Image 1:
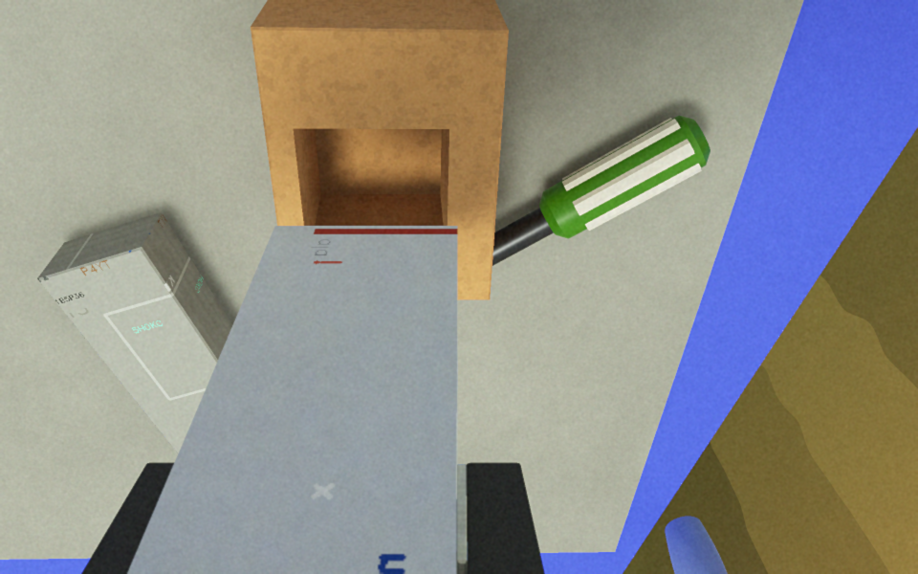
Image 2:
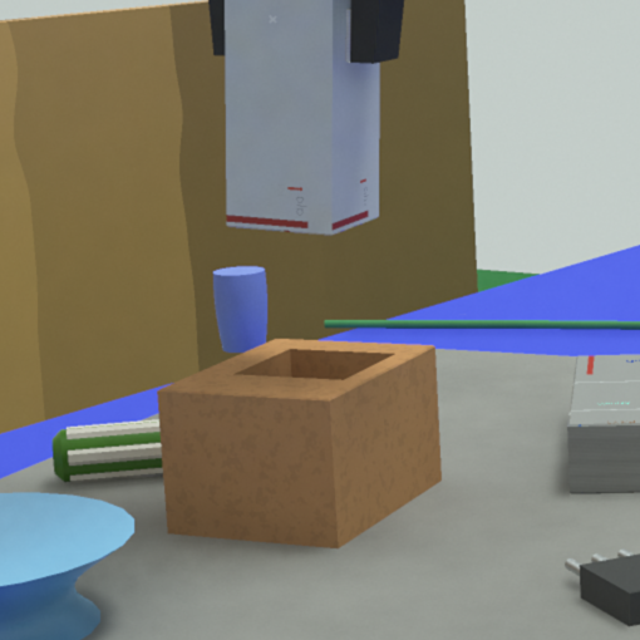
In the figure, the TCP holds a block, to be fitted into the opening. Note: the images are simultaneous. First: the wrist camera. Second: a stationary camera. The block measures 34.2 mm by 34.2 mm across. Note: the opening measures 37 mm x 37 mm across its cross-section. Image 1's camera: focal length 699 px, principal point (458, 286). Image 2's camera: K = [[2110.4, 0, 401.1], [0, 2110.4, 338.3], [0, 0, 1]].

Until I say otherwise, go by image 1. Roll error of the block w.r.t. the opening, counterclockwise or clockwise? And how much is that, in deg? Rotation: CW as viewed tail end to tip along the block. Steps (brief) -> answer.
Across its tip, its midline runs from (291, 297) to (455, 297)
Matched to the opening, that would run from (290, 295) to (455, 300)
So it's rolled about 2° counterclockwise
Final answer: Counterclockwise, 2 deg

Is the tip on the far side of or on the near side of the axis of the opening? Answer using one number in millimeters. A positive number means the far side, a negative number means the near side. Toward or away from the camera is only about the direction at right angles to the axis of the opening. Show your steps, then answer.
Image 1: tip at (373, 297), opening at (374, 198)
Image 2: tip at (303, 222), opening at (315, 363)
Let g be the gap along the axis, d the offset away from image 1's camera, and s the offset to the right in image 1
s ≈ 1.0 mm
In image 1 it looks 20.0 mm out along the axis: 0.47 g + 0.88 d = 20.0
In image 2 it looks 42.6 mm out along the axis: 0.98 g + 0.18 d + 0.11 s = 42.6
Solving: g = 43.4 mm, d = -0.5 mm
Final answer: -0.5

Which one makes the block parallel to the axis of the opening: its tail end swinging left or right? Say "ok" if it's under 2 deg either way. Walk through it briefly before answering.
Tip at (373, 297)
50 mm back along its center line: (338, 503)
If it were straight, that would be at (361, 502)
The difference has a component of 23.2 px left
At about 7.02 px/mm, that's 23.2 / 7.02 = 3.3 mm
Its tail end leans asin(3.3 / 50) = 4° that way, so its tip points right
Final answer: Right

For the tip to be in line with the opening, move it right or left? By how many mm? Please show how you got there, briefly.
Tip at (373, 297), opening at (374, 198)
Gap along the axis ≈ 43.5 mm
Pushed straight in, it lands at (378, 196)
Its miss has a component of 3.8 px right
Scale that way ≈ 3.98 px/mm
Offset = 3.8 / 3.98 = 1.0 mm
Final answer: Left, 1.0 mm
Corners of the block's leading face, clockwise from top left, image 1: (278, 226), (454, 226), (455, 360), (301, 360)
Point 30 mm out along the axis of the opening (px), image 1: (370, 263)
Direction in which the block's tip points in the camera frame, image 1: [0.00, -0.58, 0.82]
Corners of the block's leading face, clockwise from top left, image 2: (228, 226), (278, 210), (376, 218), (330, 235)
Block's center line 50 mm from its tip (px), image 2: (303, 54)
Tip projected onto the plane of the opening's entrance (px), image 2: (312, 364)

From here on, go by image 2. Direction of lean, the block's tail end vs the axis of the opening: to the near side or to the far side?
Near side

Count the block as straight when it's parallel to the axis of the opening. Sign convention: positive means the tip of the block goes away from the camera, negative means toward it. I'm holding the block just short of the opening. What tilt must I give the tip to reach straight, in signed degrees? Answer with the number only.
-2
